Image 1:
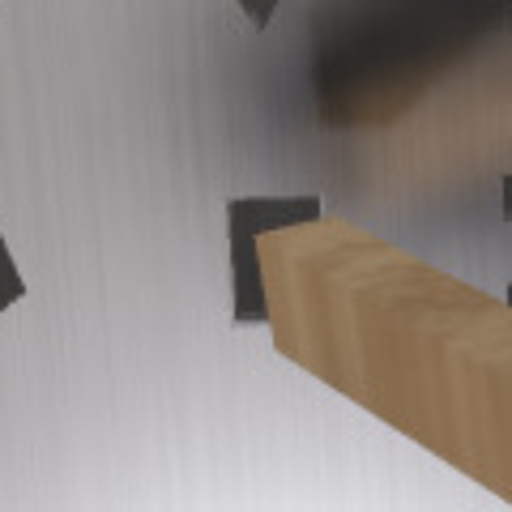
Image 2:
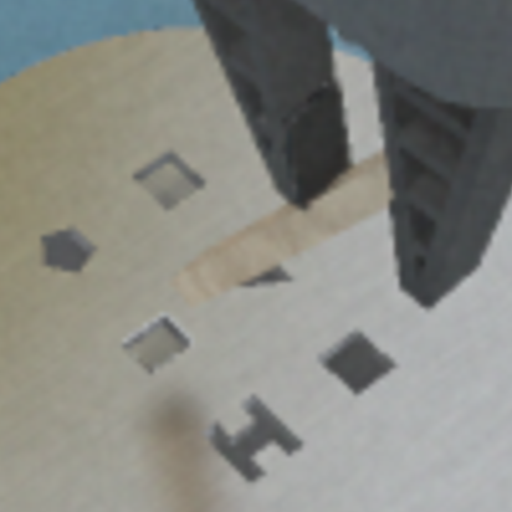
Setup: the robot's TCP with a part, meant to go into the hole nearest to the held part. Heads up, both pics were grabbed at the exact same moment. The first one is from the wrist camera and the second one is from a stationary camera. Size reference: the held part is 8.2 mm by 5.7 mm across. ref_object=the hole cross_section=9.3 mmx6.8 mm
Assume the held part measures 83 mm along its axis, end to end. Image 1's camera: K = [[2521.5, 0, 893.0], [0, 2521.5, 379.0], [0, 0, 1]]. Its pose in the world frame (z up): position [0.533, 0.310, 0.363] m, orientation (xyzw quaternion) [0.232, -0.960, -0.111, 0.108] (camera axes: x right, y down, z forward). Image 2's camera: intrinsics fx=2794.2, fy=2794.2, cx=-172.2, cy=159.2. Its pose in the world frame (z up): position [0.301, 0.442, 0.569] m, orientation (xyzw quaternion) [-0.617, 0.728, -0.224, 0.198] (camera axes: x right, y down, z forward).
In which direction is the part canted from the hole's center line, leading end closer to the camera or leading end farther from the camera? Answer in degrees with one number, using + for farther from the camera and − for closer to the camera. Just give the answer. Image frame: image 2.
+18

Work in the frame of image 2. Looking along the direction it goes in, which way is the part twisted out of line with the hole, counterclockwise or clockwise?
It's twisted 6° counterclockwise out of line.

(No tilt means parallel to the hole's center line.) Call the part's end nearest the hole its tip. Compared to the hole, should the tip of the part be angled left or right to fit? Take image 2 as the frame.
Right.
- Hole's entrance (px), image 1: (277,261)
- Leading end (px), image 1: (303,282)
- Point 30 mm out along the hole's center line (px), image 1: (241,364)
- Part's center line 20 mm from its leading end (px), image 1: (425,353)
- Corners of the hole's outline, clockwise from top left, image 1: (226,202), (319,199), (327,319), (235,323)
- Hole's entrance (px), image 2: (157,342)
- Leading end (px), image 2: (198,279)
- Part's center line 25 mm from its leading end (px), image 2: (256,248)
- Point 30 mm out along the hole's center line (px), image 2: (174,243)
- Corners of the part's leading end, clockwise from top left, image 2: (168,281), (204,250), (227,277), (191,309)
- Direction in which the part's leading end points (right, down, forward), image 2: [-0.22, 0.23, 0.95]
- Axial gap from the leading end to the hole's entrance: 21 mm
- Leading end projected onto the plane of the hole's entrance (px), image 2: (185,346)
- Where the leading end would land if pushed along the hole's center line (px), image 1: (321,220)

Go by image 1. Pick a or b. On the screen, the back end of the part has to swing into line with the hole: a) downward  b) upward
b

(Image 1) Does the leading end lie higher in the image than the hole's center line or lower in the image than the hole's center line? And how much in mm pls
3 mm higher

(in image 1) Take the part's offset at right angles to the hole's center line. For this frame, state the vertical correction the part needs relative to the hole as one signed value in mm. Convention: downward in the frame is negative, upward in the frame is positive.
-3 mm
